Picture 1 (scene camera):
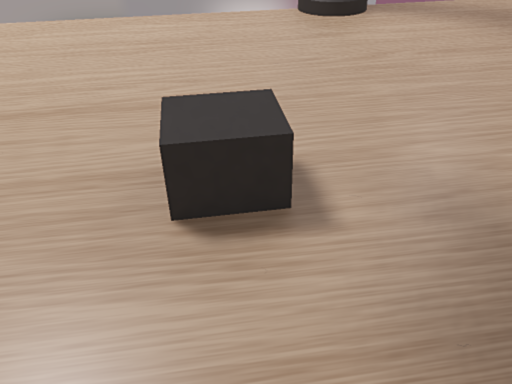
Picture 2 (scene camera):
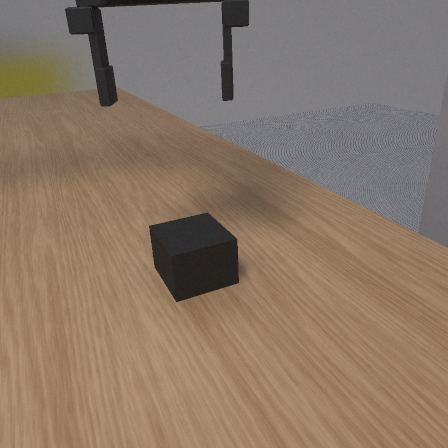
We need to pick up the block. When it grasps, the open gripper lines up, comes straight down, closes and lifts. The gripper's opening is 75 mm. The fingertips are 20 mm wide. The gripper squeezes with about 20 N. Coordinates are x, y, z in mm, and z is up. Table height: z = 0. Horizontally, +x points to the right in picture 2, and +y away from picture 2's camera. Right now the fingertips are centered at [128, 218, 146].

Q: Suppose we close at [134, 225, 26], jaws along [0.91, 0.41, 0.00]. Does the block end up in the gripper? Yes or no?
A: Yes
